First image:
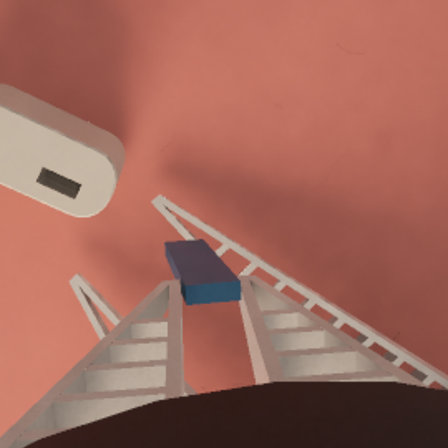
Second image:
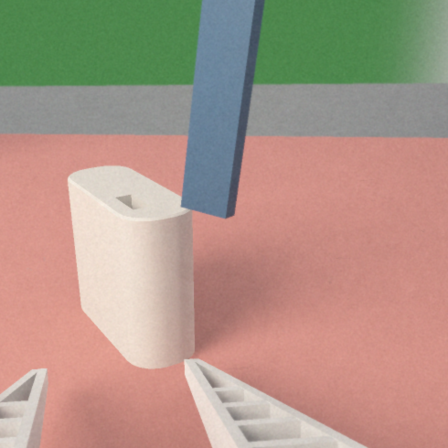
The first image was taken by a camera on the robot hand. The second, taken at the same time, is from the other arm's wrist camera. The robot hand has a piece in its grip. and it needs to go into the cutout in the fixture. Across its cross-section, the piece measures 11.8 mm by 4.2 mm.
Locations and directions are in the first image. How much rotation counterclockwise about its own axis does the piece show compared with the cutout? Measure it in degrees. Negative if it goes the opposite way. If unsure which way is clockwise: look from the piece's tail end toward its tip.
+28.7
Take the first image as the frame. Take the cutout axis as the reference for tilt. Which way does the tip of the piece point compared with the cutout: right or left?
Left
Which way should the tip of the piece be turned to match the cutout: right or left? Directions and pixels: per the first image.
Right
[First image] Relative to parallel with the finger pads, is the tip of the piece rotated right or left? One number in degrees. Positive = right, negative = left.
-4.5
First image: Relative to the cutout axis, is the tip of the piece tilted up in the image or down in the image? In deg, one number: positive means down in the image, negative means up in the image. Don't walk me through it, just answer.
+7.1
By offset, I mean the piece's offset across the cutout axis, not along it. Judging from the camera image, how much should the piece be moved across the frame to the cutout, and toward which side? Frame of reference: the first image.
37.6 mm toward the left
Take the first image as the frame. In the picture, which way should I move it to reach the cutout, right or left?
left
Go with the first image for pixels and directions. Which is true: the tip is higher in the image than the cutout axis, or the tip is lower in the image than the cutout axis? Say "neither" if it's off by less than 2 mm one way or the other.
lower
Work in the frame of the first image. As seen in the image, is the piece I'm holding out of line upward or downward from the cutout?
downward
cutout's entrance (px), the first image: [58, 183]
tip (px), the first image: [184, 247]
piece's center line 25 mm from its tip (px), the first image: [192, 259]
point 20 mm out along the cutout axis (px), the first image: [49, 195]
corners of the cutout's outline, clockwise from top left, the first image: [42, 166], [81, 184], [74, 199], [35, 182]
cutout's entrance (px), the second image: [132, 201]
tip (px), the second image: [207, 211]
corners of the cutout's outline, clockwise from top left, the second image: [114, 197], [131, 194], [150, 206], [133, 209]
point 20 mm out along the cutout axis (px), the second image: [127, 130]
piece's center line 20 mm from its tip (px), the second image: [218, 120]
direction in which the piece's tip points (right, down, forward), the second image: [-0.09, 0.91, 0.41]
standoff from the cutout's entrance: 9.6 mm
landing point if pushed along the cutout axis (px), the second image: [207, 250]
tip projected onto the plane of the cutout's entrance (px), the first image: [183, 239]
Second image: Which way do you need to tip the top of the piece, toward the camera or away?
toward
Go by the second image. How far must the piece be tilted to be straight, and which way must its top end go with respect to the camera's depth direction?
3.4 degrees, top end toward the camera
